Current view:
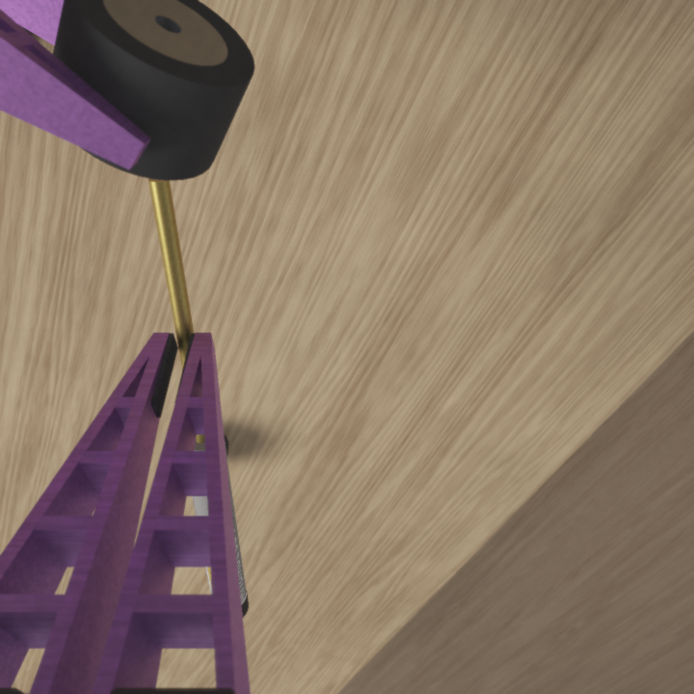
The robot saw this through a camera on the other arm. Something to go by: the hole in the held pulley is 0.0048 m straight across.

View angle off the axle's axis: 74°

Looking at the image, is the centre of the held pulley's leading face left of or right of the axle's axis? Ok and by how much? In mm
Left, 3 mm

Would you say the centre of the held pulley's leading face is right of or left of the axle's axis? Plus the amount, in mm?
Left, 3 mm
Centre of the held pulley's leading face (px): [134, 125]
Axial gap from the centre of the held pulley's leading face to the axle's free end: 10 mm
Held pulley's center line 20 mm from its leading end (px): [165, 32]
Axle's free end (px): [158, 179]
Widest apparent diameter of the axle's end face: 21 px
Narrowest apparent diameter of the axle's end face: 6 px
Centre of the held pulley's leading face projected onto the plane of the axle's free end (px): [144, 177]
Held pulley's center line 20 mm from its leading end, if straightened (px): [113, 10]
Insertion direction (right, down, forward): [0.00, 0.84, 0.54]

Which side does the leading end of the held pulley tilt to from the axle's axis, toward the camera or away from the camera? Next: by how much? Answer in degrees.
Away, 24°

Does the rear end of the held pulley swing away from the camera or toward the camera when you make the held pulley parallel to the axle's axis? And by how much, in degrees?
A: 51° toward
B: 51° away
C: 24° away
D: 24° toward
C

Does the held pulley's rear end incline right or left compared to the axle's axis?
Right

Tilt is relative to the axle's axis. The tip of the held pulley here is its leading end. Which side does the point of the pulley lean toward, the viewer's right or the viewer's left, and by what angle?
The viewer's left, 24°
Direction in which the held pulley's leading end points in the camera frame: [-0.50, 0.58, 0.64]
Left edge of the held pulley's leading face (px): [43, 100]
